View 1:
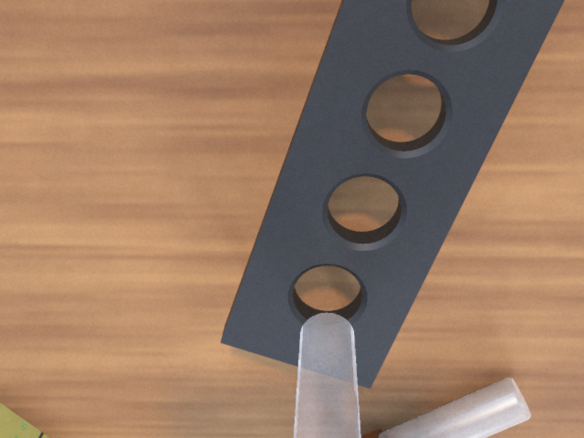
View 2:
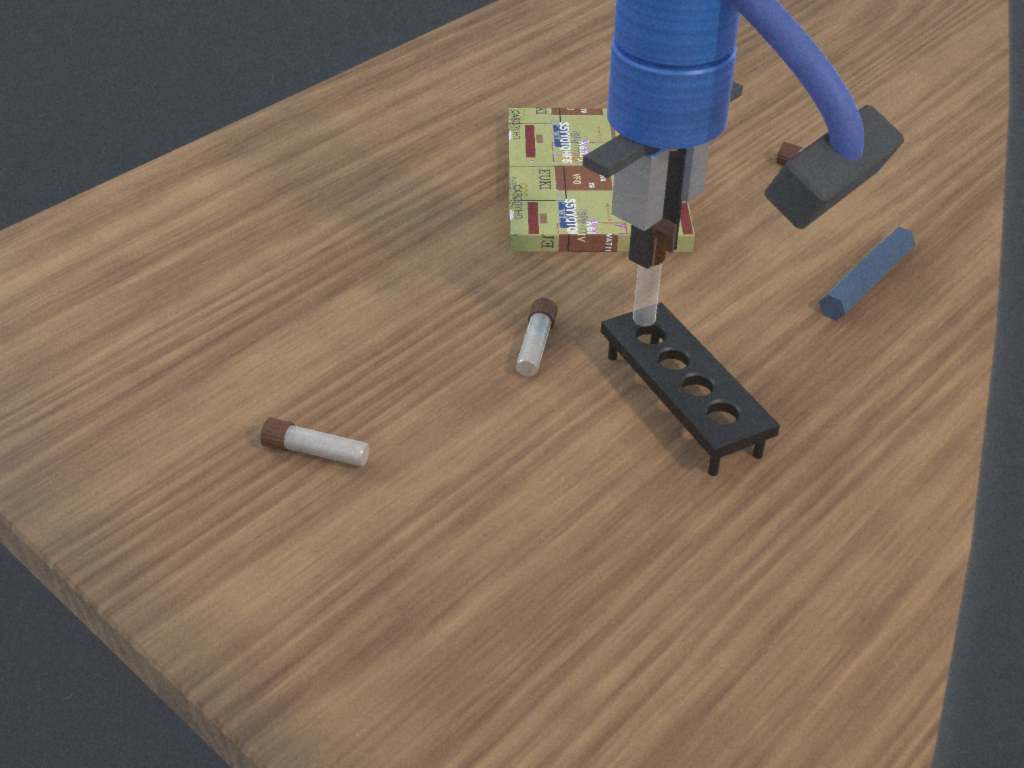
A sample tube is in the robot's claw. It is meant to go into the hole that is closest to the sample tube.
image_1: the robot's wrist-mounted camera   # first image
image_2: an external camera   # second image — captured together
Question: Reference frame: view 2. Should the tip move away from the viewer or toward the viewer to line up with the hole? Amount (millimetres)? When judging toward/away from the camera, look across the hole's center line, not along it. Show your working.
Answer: View 2: tip at (644, 319), hole at (650, 333)
View 1: tip at (327, 333), hole at (327, 298)
Let g be the gap along the axis, d the offset away from view 2's camera, and s the offset to the right in view 2
s ≈ -4.1 mm
In view 2 it looks 6.6 mm out along the axis: 0.78 g + 0.63 d = 6.6
In view 1 it looks -0.1 mm across the axis (right is positive): -0.83 d - 0.56 s = -0.1
Solving: g = 6.1 mm, d = 2.9 mm
Answer: 2.9 mm toward

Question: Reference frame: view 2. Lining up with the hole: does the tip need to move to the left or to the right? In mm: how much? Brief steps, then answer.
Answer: Tip at (644, 319), hole at (650, 333)
Gap along the axis ≈ 6.2 mm
Pushed straight in, it lands at (643, 329)
Its miss has a component of 7.8 px to the left
Scale that way ≈ 1.89 px/mm
Offset = 7.8 / 1.89 = 4.1 mm
Answer: 4.1 mm right
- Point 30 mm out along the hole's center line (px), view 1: (327, 385)
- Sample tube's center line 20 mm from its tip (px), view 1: (327, 393)
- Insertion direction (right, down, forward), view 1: [0.03, -0.42, 0.91]
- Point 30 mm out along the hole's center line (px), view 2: (655, 288)
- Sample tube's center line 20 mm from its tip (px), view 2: (647, 289)
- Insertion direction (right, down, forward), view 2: [-0.01, 0.75, 0.67]
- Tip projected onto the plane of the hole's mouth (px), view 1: (327, 317)
